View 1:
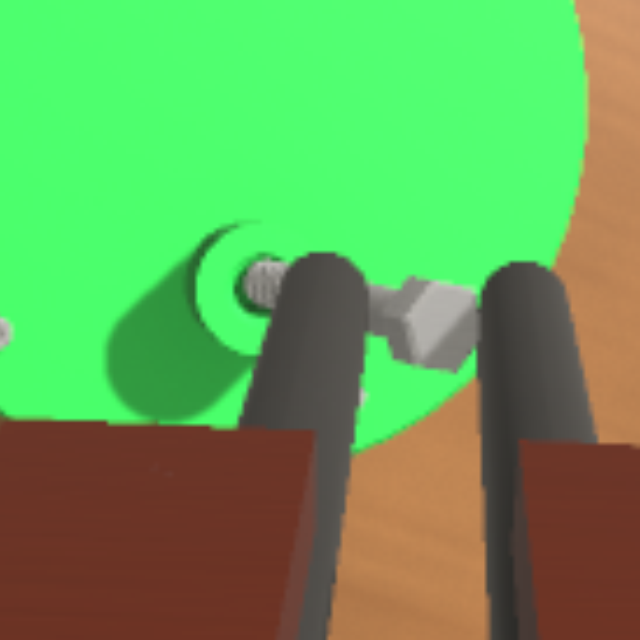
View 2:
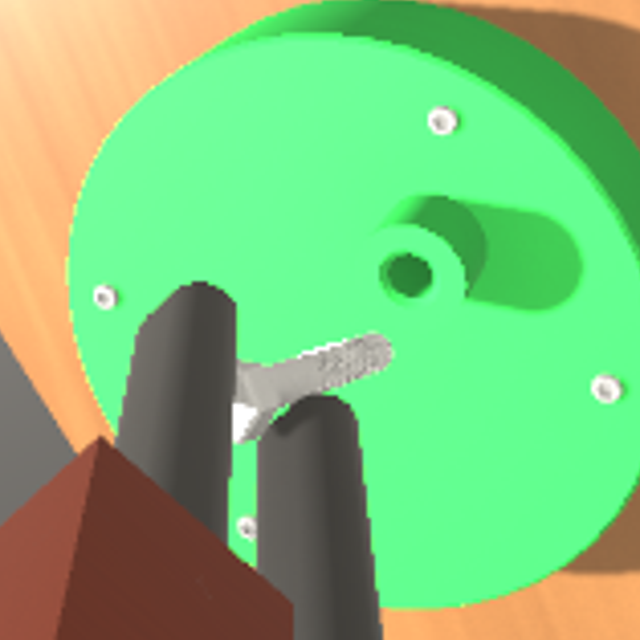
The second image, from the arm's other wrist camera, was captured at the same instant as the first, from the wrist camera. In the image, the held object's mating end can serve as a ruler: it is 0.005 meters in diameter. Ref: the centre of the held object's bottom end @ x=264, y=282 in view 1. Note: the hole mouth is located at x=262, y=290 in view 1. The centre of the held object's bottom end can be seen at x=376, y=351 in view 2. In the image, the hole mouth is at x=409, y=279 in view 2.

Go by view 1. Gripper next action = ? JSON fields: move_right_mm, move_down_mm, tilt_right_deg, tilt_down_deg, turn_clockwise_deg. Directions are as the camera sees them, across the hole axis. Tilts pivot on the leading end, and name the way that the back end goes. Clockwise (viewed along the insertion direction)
{"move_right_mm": 2.2, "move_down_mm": 1.7, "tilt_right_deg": -18, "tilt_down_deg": -4, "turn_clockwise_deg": 0}
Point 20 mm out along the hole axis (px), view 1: x=291, y=299
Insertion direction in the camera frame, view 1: [-0.27, -0.14, 0.95]
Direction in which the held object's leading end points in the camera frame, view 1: [-0.55, -0.19, 0.81]
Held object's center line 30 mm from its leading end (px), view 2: x=253, y=394
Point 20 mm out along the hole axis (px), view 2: x=364, y=344
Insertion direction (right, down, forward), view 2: [0.39, -0.27, 0.88]
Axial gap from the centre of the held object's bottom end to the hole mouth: 16.3 mm
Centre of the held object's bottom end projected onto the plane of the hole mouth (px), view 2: x=411, y=298
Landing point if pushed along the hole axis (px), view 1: x=243, y=276
